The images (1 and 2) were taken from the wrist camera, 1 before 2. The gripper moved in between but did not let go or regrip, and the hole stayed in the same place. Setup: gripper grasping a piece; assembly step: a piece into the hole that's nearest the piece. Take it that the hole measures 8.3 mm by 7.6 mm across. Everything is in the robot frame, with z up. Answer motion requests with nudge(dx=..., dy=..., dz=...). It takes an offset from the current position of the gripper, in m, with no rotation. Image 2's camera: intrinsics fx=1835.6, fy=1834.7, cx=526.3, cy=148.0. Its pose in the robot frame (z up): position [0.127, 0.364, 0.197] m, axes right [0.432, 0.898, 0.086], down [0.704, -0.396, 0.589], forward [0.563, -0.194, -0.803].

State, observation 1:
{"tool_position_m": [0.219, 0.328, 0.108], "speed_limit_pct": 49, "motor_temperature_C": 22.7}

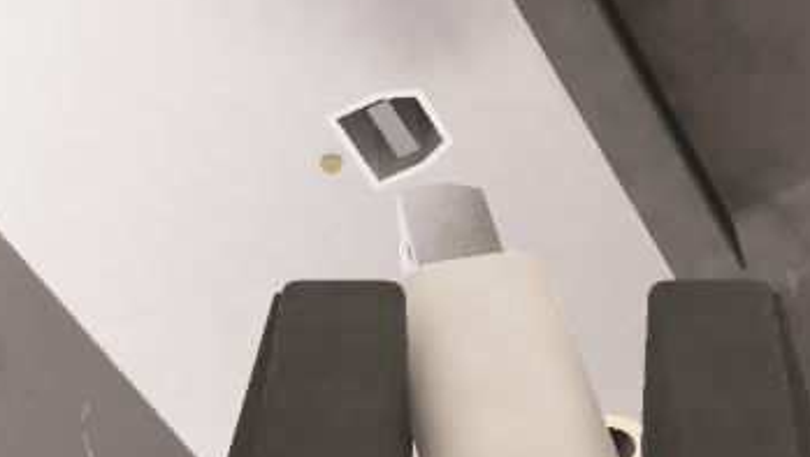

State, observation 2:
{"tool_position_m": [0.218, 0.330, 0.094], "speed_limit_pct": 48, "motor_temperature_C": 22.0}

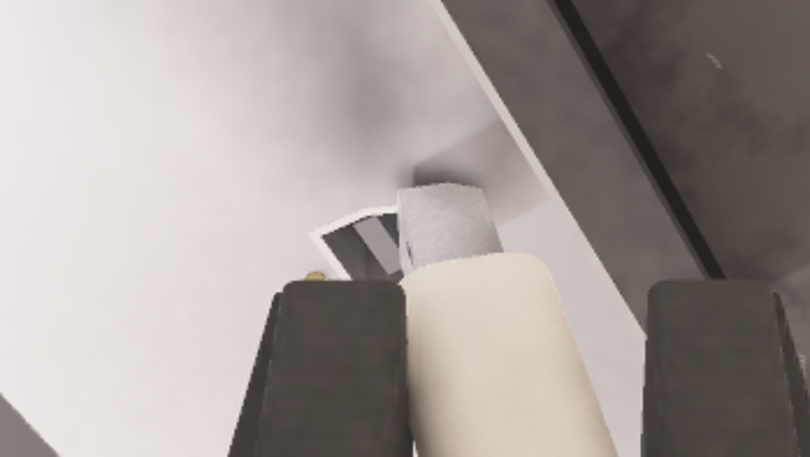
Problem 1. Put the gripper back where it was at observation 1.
nudge(dx=0.001, dy=-0.002, dz=0.014)

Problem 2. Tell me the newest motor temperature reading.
22.0 C
